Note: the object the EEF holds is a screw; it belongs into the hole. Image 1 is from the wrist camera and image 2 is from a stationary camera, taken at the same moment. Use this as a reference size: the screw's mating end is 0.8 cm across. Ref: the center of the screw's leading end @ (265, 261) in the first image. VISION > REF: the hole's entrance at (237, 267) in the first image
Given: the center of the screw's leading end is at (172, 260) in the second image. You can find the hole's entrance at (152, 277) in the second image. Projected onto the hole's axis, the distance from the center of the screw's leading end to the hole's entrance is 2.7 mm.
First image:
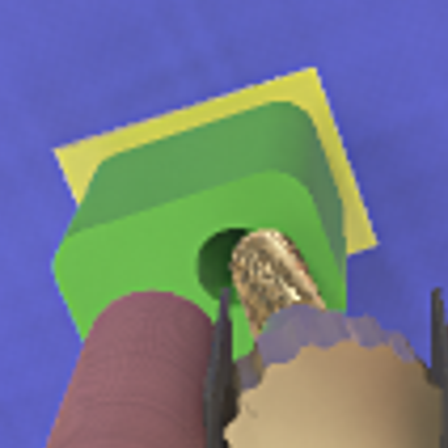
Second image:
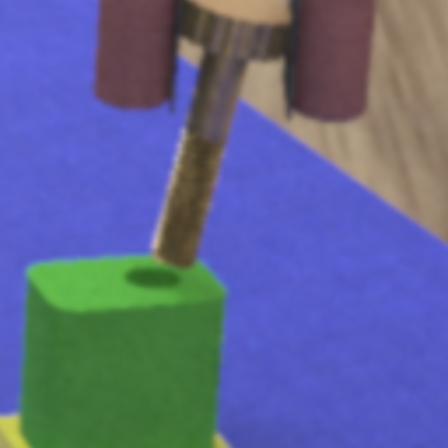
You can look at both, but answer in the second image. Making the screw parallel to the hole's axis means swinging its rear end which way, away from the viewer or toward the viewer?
toward
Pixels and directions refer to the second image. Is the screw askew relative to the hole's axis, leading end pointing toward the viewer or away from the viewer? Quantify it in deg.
2.3 degrees toward
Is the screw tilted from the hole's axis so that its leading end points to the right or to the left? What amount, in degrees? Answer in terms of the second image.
9.9 degrees left
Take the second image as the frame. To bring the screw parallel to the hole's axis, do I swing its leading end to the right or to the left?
right
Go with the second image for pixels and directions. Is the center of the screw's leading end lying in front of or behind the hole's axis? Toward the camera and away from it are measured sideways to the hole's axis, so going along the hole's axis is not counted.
behind
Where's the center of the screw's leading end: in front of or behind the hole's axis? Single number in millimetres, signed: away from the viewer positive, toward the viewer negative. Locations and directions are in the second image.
2
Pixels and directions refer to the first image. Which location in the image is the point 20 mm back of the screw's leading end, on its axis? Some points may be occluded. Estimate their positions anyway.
(292, 329)
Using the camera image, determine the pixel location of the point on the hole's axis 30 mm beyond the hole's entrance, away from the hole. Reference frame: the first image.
(219, 386)
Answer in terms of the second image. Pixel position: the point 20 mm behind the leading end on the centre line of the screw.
(201, 150)
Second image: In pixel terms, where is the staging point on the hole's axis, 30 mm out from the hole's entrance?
(163, 109)
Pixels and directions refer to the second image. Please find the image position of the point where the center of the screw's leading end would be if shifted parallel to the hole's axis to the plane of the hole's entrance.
(171, 274)
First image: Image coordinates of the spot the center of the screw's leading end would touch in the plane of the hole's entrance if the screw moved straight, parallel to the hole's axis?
(266, 253)
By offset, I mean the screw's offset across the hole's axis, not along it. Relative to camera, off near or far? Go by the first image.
Near
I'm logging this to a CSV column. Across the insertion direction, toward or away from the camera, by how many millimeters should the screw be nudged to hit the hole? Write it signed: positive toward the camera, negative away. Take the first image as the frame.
-2
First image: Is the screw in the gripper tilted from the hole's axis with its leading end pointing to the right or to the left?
left
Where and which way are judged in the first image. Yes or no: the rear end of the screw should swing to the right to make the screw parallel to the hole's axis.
no
